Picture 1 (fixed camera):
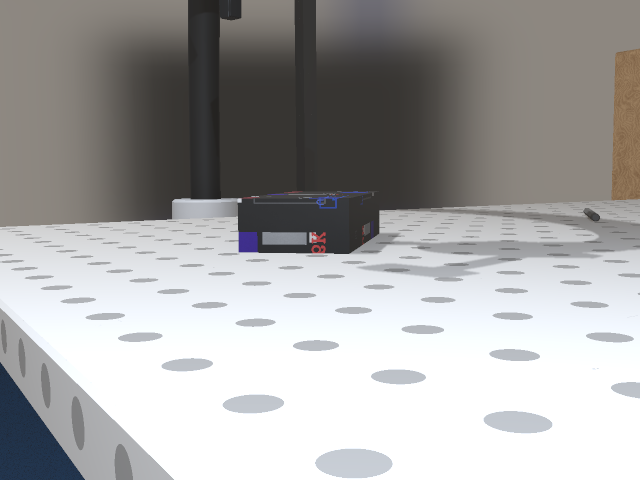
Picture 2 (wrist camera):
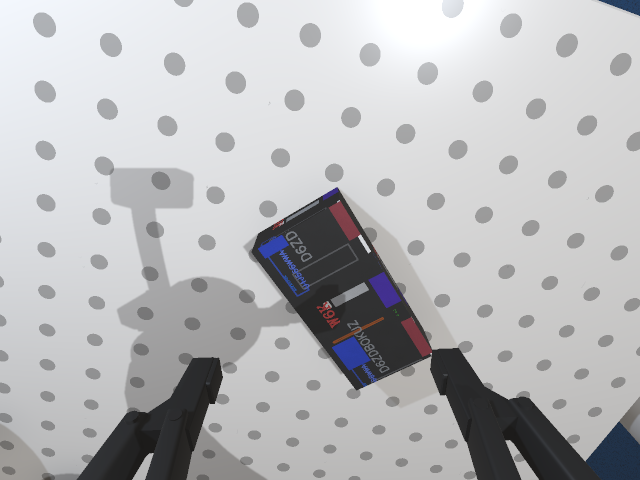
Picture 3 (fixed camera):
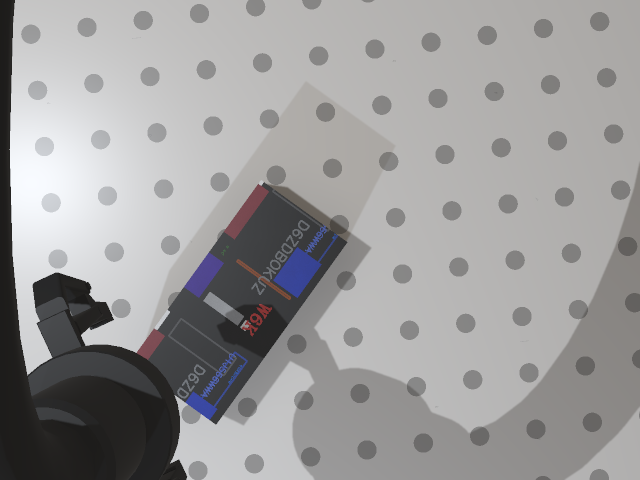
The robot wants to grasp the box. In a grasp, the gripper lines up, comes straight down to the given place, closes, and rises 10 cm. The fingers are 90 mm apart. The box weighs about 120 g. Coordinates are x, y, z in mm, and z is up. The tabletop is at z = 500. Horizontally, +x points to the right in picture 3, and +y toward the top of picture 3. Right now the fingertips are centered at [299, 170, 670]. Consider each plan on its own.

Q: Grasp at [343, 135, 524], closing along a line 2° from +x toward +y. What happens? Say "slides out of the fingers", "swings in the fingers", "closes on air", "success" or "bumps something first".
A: slides out of the fingers

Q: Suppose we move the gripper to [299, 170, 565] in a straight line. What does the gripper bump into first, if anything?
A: Nothing

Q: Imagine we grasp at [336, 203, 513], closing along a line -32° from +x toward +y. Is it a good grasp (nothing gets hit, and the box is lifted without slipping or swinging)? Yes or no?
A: Yes

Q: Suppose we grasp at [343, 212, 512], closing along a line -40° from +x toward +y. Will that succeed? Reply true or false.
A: true
